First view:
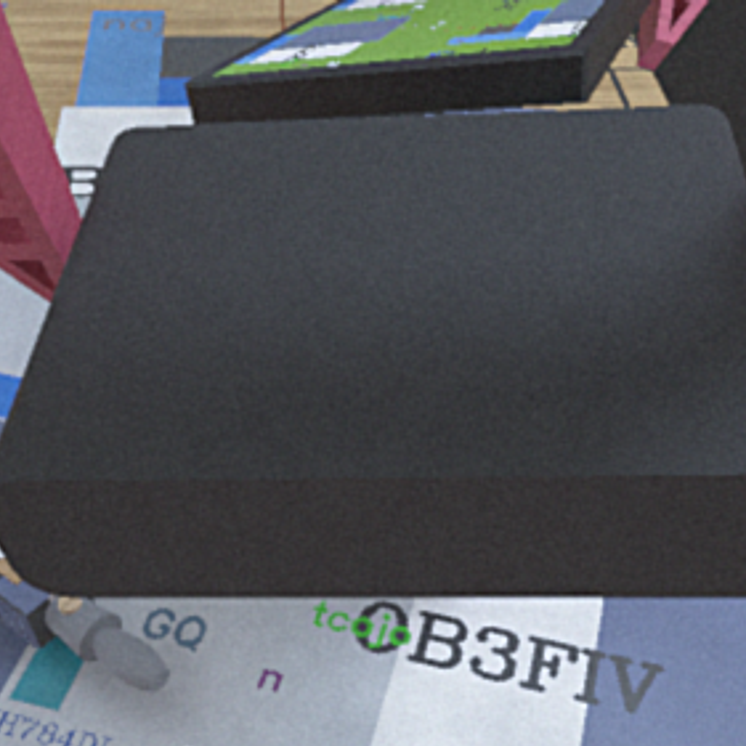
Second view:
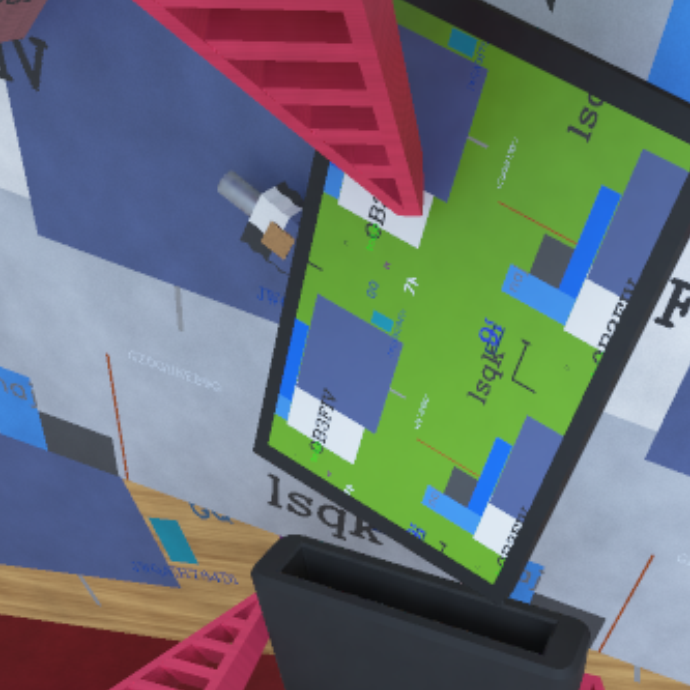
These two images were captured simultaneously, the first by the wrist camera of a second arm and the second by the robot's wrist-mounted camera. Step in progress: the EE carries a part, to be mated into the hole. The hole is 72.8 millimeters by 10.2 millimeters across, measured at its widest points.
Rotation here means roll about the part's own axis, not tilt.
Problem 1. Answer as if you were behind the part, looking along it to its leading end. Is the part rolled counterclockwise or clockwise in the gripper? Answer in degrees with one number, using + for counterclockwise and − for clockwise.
-22
